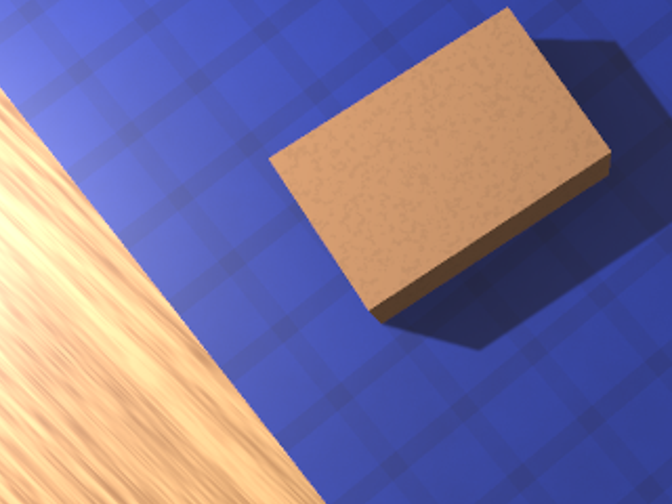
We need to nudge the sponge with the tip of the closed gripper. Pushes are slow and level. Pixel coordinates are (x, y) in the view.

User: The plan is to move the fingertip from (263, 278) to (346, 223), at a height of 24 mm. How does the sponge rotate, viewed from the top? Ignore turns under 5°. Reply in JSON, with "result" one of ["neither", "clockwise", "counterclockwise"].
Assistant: {"result": "neither"}
